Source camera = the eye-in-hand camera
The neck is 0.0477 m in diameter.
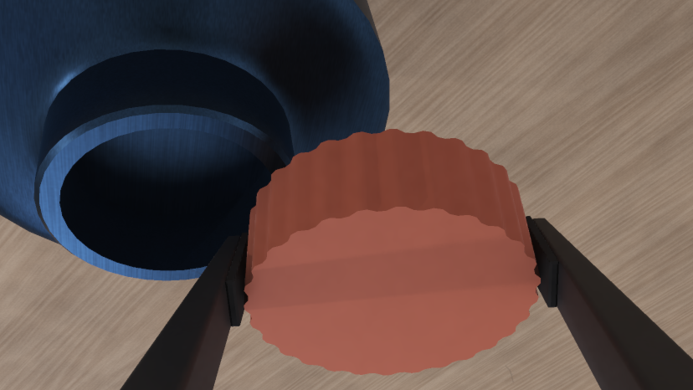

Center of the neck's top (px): [172, 206]
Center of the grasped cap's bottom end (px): [386, 228]
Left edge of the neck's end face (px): [45, 223]
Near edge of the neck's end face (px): [145, 114]
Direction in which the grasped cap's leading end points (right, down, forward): [-0.05, -0.75, 0.66]
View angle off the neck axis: 48°
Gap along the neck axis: 5 mm
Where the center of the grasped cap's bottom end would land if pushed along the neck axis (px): [382, 211]
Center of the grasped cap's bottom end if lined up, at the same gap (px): [172, 225]
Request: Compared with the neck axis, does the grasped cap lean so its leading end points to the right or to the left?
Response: Right
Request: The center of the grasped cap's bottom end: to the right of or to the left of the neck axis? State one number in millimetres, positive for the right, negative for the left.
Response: +40
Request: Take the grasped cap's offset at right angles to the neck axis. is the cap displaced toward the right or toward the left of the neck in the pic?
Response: toward the right
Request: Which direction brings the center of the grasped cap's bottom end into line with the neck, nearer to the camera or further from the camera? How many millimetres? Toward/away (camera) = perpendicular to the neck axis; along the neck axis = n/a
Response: Nearer, 10 mm
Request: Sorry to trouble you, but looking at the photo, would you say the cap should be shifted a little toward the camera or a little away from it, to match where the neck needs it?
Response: toward
